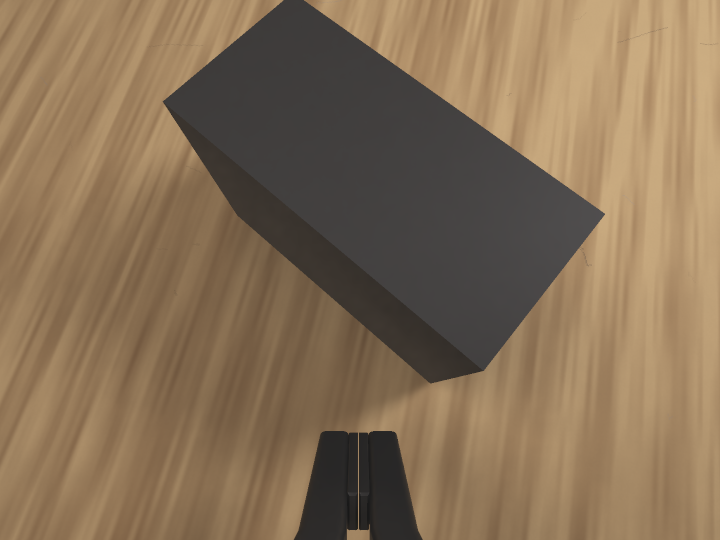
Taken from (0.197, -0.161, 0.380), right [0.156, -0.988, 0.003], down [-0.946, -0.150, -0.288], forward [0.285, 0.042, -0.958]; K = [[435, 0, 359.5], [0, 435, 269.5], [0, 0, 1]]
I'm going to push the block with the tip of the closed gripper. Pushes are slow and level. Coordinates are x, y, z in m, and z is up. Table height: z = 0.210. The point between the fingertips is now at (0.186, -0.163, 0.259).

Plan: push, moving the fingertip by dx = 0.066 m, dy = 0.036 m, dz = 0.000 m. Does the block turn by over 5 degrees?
Yes.
